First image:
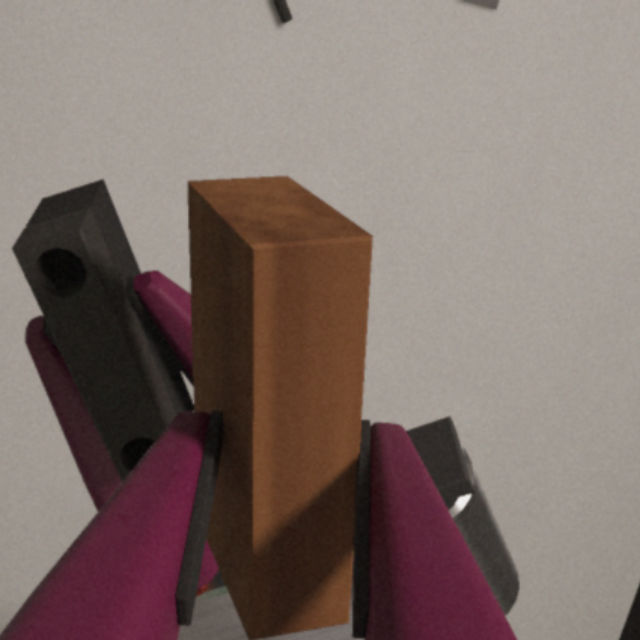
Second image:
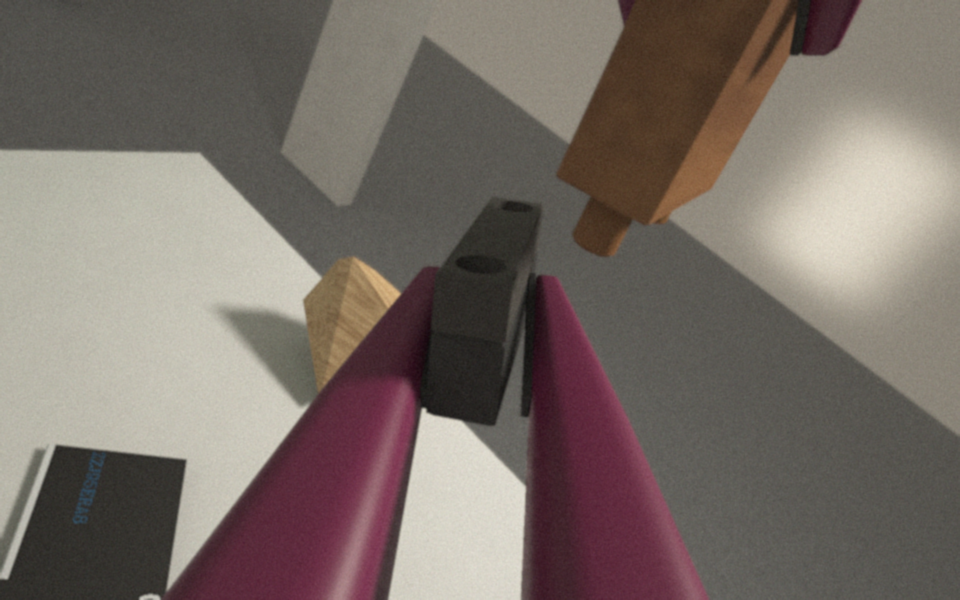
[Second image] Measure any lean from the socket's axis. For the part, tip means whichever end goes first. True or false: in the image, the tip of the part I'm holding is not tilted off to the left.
False

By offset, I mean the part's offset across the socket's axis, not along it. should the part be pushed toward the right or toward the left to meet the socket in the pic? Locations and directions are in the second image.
toward the left

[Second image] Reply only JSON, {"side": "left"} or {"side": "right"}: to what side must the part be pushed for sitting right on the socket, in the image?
{"side": "left"}

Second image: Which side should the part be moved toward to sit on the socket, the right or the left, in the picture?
left
